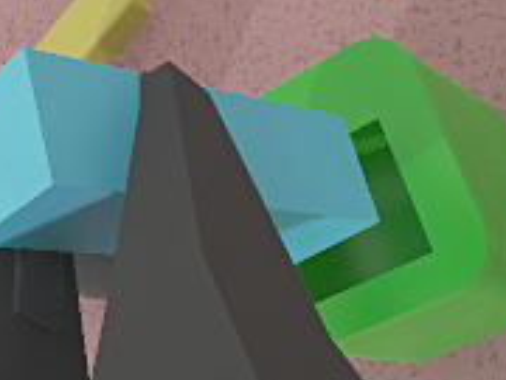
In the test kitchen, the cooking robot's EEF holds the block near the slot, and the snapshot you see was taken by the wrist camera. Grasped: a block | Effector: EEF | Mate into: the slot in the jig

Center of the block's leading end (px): (316, 191)
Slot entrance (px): (340, 213)
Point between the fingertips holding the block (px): (101, 121)
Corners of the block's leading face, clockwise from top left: (261, 165), (342, 116), (379, 221), (291, 265)
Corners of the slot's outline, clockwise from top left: (259, 180), (378, 118), (433, 252), (303, 309)
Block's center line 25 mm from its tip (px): (192, 174)
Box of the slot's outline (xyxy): [259, 118, 433, 309]
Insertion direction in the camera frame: [0.63, 0.20, 0.75]
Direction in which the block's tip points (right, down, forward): [0.76, 0.12, 0.64]
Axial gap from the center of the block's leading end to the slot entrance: 6 mm
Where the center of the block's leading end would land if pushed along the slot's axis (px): (336, 198)
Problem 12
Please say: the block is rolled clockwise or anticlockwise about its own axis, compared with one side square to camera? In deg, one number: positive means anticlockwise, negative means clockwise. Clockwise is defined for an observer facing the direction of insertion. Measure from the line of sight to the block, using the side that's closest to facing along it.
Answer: +30.7
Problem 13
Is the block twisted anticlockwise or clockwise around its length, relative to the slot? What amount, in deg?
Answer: 2.2° clockwise
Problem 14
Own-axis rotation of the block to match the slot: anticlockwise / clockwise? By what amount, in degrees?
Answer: 2.2° anticlockwise
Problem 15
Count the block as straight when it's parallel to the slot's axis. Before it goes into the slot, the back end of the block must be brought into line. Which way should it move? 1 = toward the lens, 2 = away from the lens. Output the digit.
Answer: 1
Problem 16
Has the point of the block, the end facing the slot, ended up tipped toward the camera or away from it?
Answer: Toward the camera
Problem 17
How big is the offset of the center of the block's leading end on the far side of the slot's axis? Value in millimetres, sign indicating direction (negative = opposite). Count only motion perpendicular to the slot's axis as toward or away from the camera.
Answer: +1
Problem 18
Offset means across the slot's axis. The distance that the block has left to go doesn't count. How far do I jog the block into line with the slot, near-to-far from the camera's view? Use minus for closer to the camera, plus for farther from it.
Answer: -1 mm
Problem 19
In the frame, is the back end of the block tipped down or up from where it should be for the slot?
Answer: down
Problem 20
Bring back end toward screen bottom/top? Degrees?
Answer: Toward screen top, 6.9°
